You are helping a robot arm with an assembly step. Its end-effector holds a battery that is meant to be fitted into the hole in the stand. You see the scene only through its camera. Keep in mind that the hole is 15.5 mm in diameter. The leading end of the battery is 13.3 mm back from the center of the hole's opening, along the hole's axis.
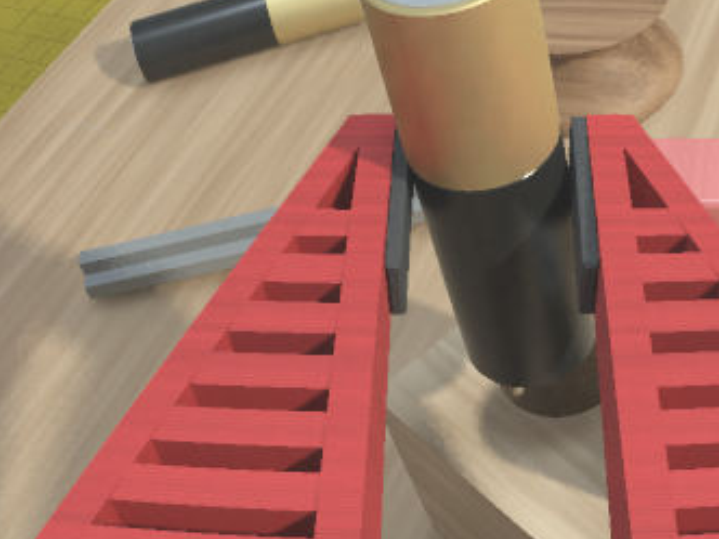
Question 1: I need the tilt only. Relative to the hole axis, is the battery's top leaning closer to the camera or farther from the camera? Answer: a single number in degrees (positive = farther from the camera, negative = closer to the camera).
0
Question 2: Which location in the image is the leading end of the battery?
(530, 335)
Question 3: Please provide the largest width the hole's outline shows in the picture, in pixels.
129
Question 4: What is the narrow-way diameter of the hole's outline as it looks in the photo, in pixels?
103
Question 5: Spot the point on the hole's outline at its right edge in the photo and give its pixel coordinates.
(623, 348)
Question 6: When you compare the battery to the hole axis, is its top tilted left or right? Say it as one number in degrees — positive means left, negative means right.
0
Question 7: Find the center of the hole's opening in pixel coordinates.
(560, 363)
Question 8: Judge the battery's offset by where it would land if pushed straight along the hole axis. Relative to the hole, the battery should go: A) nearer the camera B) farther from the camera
B
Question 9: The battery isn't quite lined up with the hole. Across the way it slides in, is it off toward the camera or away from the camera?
toward
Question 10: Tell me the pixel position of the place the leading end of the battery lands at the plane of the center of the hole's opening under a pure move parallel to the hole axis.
(547, 402)
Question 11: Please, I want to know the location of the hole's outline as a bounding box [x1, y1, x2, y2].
[497, 312, 625, 417]
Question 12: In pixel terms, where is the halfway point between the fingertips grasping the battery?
(491, 141)
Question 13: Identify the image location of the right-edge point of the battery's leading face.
(594, 320)
